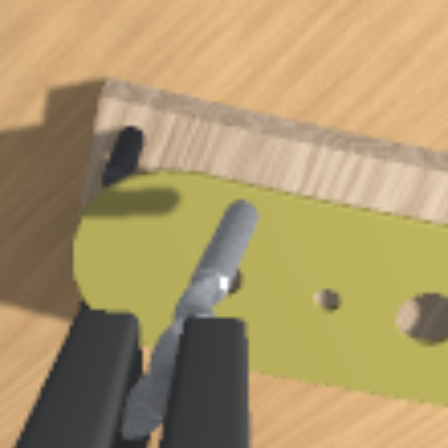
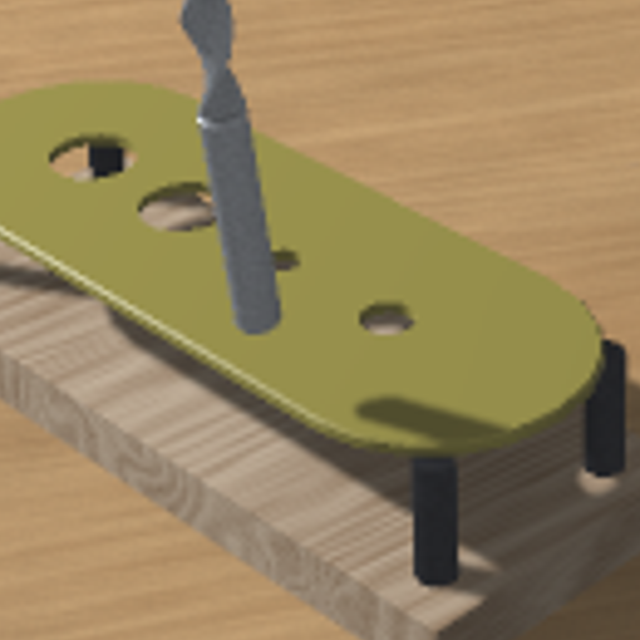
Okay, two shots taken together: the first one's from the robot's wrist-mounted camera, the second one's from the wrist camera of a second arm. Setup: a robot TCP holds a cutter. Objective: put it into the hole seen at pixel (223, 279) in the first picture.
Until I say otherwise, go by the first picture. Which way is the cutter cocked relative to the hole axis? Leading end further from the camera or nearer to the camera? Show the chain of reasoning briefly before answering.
Leading end at (242, 214)
50 mm back along its center line: (178, 348)
If it were straight, that would be at (209, 422)
The difference has a component of 61.8 px nearer to the camera
At about 6.21 px/mm, that's 61.8 / 6.21 = 10.0 mm
Its back end leans asin(10.0 / 50) = 12° that way, so its leading end points further from the camera
Answer: Further
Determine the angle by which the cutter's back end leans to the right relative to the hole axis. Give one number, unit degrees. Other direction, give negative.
-6
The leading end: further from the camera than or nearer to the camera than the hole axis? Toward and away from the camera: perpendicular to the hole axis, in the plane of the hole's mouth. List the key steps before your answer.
The first picture: leading end at (242, 214), hole at (223, 279)
The second picture: leading end at (258, 320), hole at (387, 318)
Let g be the gap along the axis, d the offset away from the first picture's camera, and s the offset to the right in the first picture
s ≈ 1.4 mm
In the first picture it looks -10.7 mm out along the axis: 0.57 g + 0.82 d = -10.7
In the second picture it looks 0.3 mm out along the axis: 0.84 g + 0.4 d + 0.38 s = 0.3
Solving: g = 8.9 mm, d = -19.2 mm
Answer: Nearer
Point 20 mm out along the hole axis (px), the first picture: (211, 349)
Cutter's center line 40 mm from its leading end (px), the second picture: (210, 44)
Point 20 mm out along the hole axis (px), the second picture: (382, 168)
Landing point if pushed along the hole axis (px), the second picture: (262, 386)
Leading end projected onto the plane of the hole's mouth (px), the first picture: (246, 187)
